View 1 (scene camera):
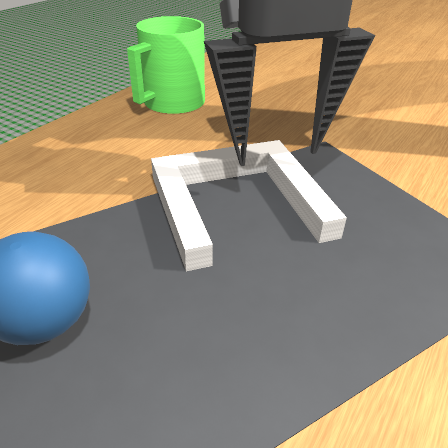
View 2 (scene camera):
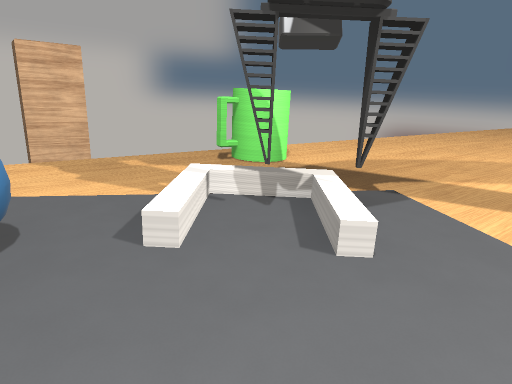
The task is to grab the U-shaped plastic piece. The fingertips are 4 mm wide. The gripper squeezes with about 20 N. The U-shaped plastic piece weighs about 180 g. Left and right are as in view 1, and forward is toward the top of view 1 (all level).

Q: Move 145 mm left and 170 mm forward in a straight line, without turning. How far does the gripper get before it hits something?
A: About 214 mm
